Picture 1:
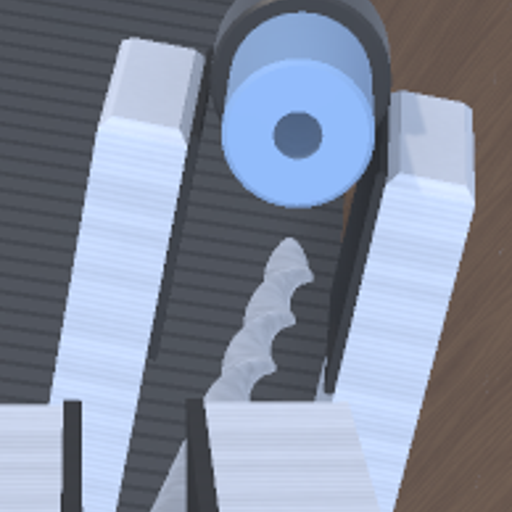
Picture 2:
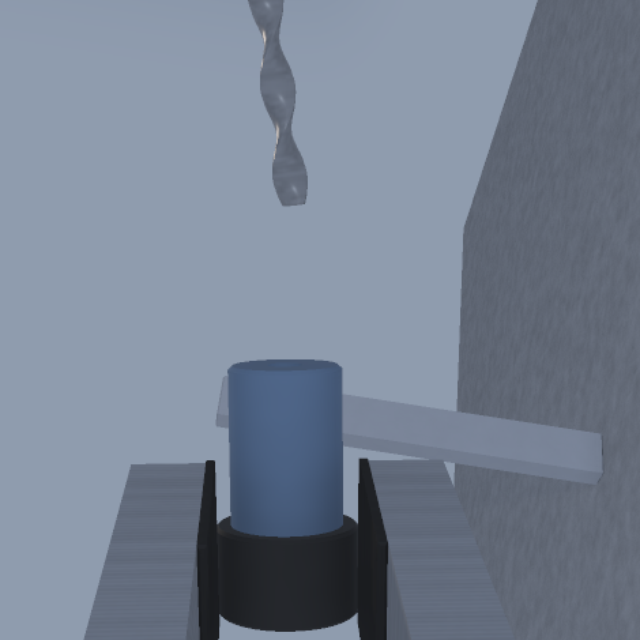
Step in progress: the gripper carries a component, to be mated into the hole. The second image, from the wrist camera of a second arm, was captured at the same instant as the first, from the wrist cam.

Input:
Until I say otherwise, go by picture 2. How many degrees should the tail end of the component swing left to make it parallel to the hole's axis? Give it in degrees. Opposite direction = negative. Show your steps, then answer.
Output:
Leading end at [293, 205]
10 mm back along its center line: [278, 91]
If it were straight, that would be at [292, 90]
The difference has a component of 14.0 px left
At about 11.33 px/mm, that's 14.0 / 11.33 = 1.2 mm
Its tail end leans asin(1.2 / 10) = 7° that way, so its leading end points right
So: -7
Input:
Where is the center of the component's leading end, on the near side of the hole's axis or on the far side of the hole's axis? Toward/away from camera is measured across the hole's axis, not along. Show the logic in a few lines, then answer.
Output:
Picture 2: leading end at [293, 205], hole at [284, 364]
Picture 1: leading end at [295, 258], hole at [297, 135]
Let g be the gap along the axis, d the offset away from picture 2's camera, and s the offset to the right in picture 2
s ≈ 1.0 mm
In picture 2 it looks 14.3 mm out along the axis: 0.99 g + 0.11 d = 14.3
In picture 1 it looks 8.0 mm out along the axis: 0.26 g - 0.95 d + 0.17 s = 8.0
Solving: g = 14.9 mm, d = -4.2 mm
So: near side
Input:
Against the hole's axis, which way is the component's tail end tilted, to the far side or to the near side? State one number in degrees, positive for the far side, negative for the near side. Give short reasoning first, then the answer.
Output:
If it were straight, the component would be seen about 91° from end-on
It's seen about 87° from end-on
Its tail end leans 91 - 87 = 4° to the near side, so its leading end points to the far side
So: -4
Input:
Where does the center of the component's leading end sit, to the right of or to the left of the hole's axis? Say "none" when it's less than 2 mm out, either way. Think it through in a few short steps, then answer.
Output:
Leading end at [293, 205], hole at [284, 364]
Gap along the axis ≈ 14.8 mm
Pushed straight in, it lands at [295, 369]
Its miss has a component of 10.7 px right
Scale that way ≈ 10.77 px/mm
Offset = 10.7 / 10.77 = 1.0 mm
So: none
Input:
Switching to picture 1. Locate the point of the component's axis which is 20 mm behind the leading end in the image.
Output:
[245, 373]
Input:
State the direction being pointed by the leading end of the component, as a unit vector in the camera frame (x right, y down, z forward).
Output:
[0.20, -0.38, 0.90]
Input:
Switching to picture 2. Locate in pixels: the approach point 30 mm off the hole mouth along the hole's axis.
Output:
[280, 37]
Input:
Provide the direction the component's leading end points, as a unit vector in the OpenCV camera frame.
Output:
[0.14, 0.97, 0.20]
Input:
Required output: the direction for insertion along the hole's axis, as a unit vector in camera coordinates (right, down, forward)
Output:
[0.01, 0.99, 0.14]
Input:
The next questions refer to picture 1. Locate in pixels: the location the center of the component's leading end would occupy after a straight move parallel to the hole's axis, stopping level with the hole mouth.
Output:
[298, 194]
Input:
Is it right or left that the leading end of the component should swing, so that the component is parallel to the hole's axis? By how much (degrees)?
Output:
left, 8 degrees
